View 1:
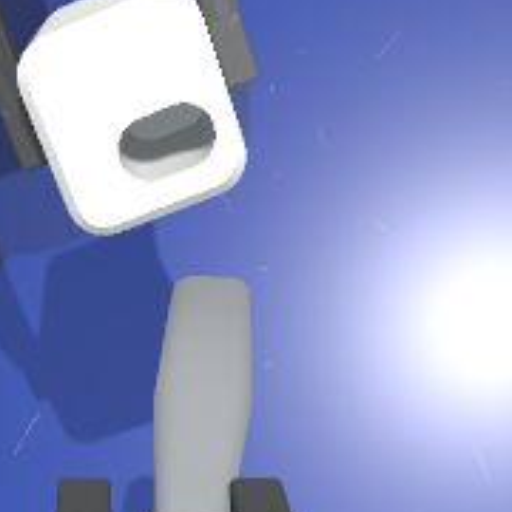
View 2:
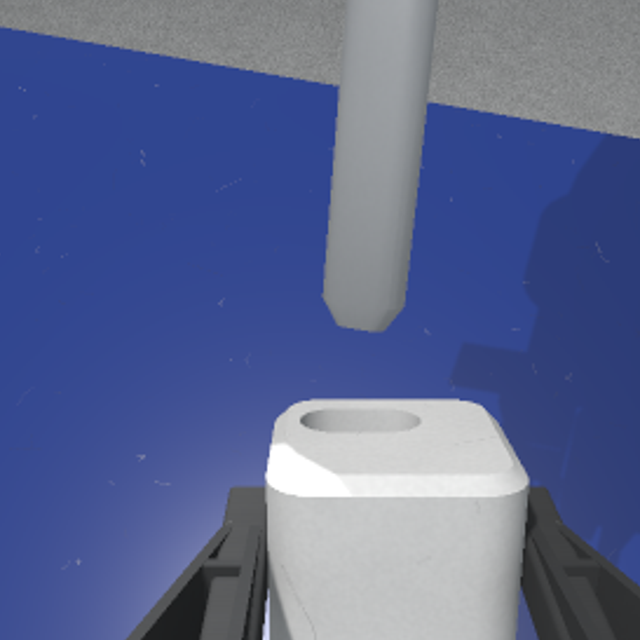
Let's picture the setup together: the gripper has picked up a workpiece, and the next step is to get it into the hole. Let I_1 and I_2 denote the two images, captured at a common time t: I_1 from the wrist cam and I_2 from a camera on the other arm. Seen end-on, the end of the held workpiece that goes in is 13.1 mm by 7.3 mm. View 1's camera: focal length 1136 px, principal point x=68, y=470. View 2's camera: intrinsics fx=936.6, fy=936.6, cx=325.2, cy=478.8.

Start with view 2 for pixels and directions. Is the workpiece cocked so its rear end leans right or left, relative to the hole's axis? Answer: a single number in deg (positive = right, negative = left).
5

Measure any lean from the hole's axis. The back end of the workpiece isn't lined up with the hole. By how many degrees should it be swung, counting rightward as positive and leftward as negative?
-5°

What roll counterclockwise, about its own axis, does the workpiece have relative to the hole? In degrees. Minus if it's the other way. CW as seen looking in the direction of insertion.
-22

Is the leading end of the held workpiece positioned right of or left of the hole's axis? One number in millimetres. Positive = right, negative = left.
0

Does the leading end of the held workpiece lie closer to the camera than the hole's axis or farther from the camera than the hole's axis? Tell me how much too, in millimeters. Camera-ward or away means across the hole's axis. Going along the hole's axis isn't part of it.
Farther, 24 mm

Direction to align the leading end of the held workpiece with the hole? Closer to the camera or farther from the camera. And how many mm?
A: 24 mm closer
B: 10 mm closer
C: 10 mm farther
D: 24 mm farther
A

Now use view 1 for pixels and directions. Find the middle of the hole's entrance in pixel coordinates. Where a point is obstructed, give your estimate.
x=166, y=142

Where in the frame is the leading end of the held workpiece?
x=211, y=289

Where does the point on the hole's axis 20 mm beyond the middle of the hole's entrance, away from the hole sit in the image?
x=168, y=170

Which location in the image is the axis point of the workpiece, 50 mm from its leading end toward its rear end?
x=200, y=418

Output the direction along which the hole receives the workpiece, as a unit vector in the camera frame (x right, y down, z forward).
[0.06, -0.46, 0.89]

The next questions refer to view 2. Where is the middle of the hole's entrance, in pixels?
x=360, y=420

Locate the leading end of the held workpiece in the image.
x=360, y=326

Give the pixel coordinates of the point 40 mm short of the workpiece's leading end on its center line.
x=387, y=49

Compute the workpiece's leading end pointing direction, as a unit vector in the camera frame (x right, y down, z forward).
[-0.08, 0.92, 0.37]

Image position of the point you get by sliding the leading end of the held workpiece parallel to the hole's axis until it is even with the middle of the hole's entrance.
x=360, y=374

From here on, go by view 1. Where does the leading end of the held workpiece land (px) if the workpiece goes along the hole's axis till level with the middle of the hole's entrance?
x=209, y=275
